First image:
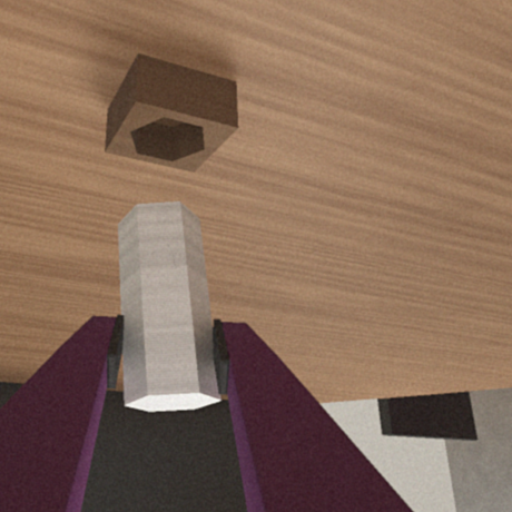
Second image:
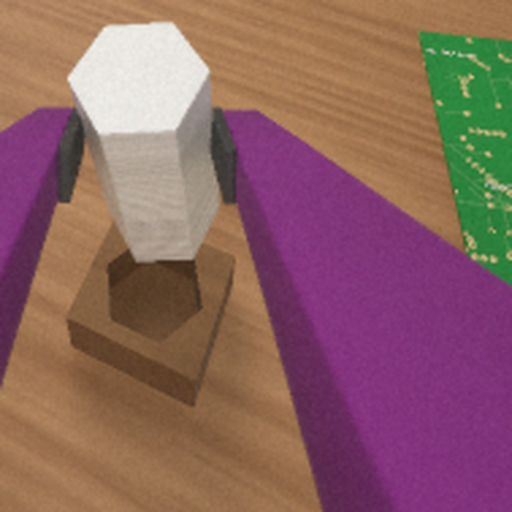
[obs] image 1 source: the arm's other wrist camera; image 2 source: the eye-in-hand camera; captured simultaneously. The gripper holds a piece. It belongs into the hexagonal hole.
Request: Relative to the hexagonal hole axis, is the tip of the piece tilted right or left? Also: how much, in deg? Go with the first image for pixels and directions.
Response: 4.9 degrees left

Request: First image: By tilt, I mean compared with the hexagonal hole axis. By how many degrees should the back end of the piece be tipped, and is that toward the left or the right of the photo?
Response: 4.9°, toward the left.

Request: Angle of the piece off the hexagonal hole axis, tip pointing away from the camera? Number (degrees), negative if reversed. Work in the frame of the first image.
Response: 5.7

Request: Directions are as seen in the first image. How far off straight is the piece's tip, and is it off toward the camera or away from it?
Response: 5.7°, away from the camera

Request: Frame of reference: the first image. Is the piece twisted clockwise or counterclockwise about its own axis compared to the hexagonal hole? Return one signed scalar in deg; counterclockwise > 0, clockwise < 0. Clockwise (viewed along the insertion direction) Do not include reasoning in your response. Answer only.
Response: 23.1

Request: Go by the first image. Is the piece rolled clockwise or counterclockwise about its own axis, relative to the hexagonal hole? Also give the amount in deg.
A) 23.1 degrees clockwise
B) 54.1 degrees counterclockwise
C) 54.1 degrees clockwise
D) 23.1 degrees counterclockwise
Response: D

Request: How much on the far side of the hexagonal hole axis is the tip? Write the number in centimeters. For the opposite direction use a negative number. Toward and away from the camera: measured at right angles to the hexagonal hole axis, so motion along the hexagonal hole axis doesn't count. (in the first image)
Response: 0.46

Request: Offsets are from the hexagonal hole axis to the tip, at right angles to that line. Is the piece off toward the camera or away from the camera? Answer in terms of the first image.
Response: away from the camera
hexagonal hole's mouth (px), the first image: [168, 140]
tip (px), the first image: [158, 221]
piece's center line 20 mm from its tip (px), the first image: [164, 290]
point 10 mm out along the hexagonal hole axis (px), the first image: [167, 173]
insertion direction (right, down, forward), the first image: [0.04, -0.94, 0.35]
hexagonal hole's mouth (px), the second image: [153, 285]
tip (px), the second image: [164, 209]
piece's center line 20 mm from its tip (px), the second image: [154, 161]
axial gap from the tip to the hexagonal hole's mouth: 2.20 cm
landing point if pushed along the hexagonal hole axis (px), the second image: [163, 263]
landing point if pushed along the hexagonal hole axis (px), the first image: [160, 149]

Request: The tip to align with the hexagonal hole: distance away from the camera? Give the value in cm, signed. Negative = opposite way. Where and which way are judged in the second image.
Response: -0.46
